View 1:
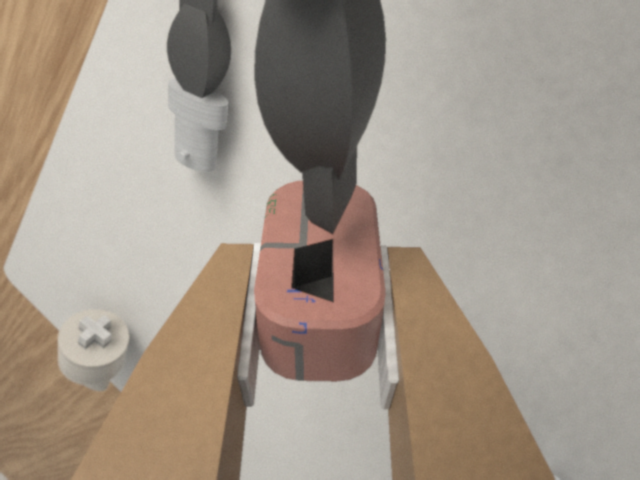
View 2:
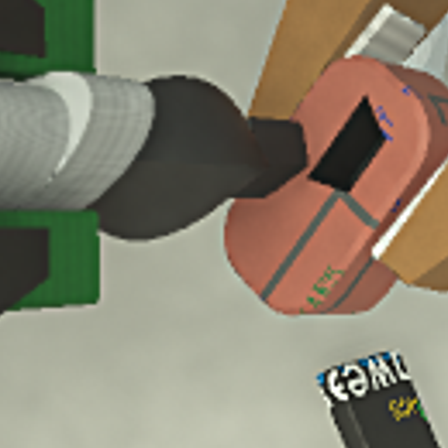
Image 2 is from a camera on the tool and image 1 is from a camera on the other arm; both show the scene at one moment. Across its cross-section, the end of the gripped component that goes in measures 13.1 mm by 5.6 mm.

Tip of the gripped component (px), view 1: [330, 213]
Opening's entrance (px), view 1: [313, 268]
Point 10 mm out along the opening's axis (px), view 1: [313, 224]
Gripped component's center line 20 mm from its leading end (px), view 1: [326, 104]
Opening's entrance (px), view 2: [351, 151]
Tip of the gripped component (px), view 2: [284, 165]
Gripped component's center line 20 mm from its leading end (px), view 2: [190, 160]
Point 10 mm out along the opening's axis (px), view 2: [308, 145]
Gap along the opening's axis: 7.7 mm
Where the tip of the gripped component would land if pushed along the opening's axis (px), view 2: [318, 170]
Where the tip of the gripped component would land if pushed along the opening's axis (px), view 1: [329, 246]
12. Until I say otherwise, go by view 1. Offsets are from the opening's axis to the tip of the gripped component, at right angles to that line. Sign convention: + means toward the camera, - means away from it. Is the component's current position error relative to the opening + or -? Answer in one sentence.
The error is -.
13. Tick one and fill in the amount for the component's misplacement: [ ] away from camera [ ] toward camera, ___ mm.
Away from camera, 5.5 mm
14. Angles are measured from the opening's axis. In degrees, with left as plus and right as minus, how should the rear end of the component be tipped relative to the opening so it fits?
-3°
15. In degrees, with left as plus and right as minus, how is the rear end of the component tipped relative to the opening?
+3°
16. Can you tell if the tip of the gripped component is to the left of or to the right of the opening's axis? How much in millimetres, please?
2.7 mm right
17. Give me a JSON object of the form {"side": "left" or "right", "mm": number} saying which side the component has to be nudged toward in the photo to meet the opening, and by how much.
{"side": "left", "mm": 2.7}
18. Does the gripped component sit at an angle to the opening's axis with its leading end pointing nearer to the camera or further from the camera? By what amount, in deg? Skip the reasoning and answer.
1° nearer
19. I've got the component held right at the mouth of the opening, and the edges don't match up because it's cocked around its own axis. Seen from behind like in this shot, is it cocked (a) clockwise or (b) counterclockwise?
a
